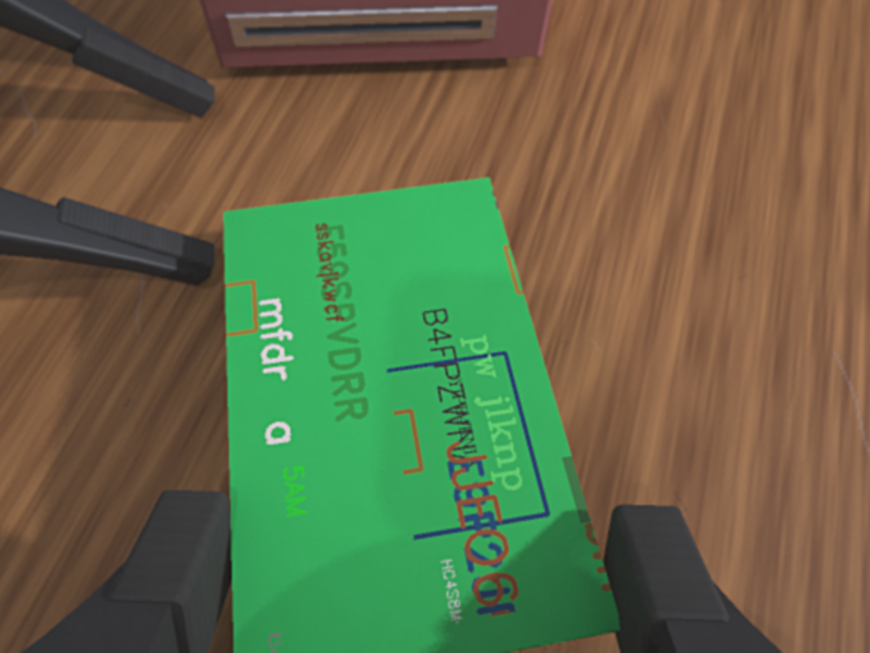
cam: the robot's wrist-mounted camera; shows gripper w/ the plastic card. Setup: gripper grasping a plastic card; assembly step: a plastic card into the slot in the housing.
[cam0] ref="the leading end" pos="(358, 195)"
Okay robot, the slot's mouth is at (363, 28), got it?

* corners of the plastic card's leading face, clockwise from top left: (230, 210), (482, 177), (482, 180), (231, 212)
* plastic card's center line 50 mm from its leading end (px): (395, 424)
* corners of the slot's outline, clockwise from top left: (242, 27), (482, 19), (481, 29), (245, 36)
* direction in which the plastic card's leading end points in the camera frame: [-0.17, -0.83, 0.53]
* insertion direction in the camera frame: [-0.05, -0.88, 0.48]
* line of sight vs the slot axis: 40°
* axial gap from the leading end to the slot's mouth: 47.8 mm
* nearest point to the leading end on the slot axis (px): (367, 192)
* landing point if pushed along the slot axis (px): (356, 31)
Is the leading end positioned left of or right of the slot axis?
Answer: left
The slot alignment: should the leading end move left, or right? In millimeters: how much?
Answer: right, 1.7 mm
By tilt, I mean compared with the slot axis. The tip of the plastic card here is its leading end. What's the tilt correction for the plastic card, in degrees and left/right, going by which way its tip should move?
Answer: 6° right
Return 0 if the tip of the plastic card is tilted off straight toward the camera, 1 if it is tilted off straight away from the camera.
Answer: 1
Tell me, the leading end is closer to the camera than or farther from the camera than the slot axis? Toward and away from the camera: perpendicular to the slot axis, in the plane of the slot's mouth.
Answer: farther
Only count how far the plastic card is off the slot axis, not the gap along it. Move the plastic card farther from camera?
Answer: No
